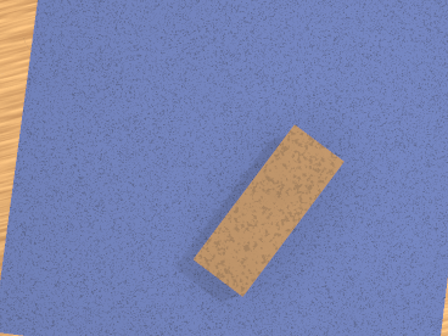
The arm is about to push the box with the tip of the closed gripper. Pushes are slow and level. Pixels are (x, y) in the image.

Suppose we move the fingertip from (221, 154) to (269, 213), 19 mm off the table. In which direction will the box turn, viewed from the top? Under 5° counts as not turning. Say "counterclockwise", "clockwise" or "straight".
straight
